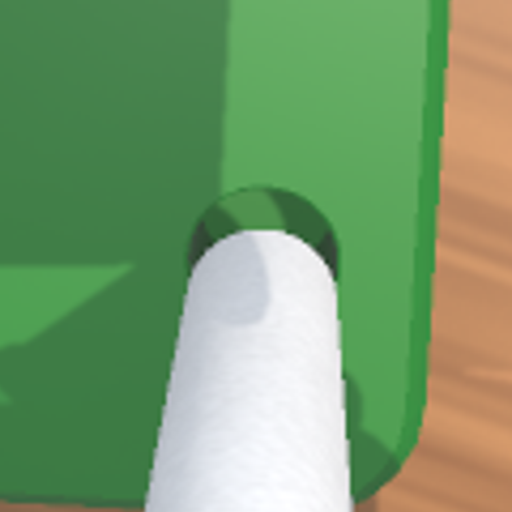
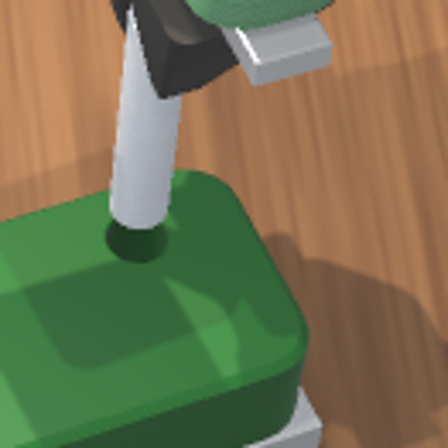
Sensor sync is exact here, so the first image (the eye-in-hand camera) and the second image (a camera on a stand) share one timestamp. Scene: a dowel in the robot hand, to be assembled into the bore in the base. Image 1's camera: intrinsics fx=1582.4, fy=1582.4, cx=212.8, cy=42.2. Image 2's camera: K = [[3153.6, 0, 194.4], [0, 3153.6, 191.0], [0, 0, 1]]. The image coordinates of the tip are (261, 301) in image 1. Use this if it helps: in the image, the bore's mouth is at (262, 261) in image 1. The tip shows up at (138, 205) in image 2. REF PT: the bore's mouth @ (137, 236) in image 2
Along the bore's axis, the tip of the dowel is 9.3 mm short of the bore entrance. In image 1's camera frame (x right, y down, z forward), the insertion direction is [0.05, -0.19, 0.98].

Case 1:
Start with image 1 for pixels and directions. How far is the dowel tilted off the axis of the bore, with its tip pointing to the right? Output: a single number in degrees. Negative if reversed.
0
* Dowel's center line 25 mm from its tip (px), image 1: (251, 462)
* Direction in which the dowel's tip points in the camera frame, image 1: [0.05, -0.19, 0.98]
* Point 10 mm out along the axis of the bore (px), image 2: (141, 203)
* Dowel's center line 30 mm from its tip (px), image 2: (150, 100)
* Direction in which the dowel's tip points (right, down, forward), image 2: [-0.08, 0.61, 0.79]
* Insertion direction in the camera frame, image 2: [-0.08, 0.61, 0.79]
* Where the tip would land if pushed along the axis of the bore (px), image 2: (135, 237)
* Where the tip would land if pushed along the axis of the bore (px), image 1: (264, 257)
